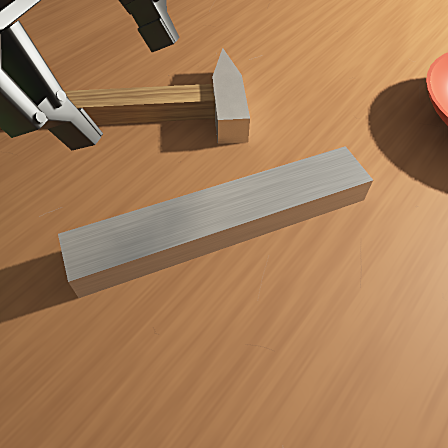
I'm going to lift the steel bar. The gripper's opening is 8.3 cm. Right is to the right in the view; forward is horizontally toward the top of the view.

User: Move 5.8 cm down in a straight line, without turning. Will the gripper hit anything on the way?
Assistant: No.
